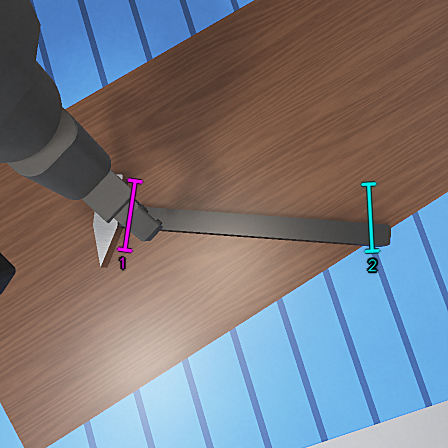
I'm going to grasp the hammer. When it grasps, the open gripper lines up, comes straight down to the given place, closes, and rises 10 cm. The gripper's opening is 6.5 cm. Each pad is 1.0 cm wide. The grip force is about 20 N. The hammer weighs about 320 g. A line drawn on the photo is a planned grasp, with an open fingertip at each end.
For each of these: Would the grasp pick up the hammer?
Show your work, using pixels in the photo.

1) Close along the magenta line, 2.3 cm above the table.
Open fingertips: (124, 249) and (135, 181)
Way in: clear.
Between the pads: nothing. They close 0.6 cm short of it.
Answer: No.
